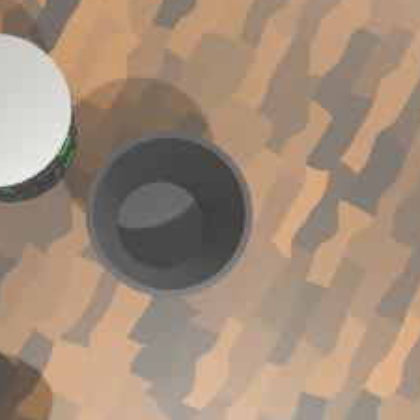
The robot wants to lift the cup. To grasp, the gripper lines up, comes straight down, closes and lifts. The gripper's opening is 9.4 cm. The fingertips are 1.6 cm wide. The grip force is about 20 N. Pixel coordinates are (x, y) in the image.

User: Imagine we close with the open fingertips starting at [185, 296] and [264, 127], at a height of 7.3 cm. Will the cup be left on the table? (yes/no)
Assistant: yes
